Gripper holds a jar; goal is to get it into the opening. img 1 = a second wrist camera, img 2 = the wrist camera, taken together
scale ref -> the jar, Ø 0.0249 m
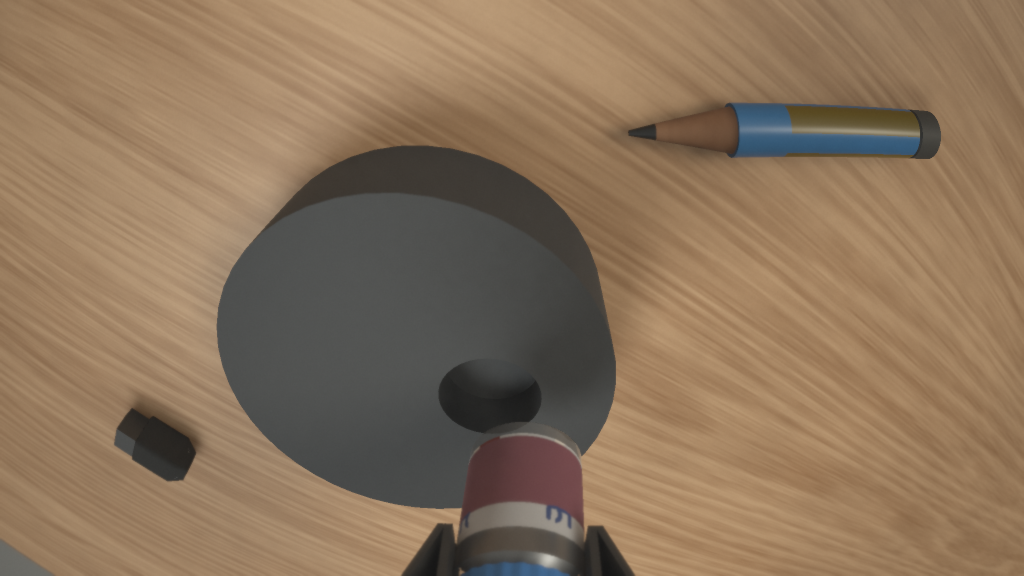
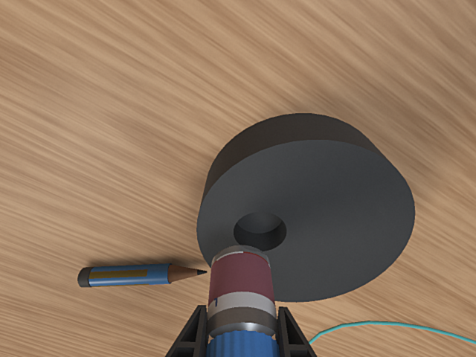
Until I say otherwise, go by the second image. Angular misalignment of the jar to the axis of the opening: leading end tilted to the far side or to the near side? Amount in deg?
1° to the near side

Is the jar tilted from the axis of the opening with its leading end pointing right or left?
left

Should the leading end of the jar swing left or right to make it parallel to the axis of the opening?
right
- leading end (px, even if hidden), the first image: x=526, y=454
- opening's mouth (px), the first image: x=489, y=398
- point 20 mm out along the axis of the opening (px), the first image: x=484, y=458
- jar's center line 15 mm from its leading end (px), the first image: x=523, y=506
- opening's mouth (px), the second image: x=260, y=232
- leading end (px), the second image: x=240, y=261
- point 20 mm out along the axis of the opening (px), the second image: x=262, y=265
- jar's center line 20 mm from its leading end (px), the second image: x=241, y=304
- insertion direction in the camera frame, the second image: [0.02, -0.53, 0.85]
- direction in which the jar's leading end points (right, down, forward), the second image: [-0.01, -0.55, 0.84]
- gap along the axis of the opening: 18.4 mm
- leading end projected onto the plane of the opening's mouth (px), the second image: x=241, y=232
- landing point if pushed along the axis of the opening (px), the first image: x=526, y=398

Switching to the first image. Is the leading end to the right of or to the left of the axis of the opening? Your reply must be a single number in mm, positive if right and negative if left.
+9.2

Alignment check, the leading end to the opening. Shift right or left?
left
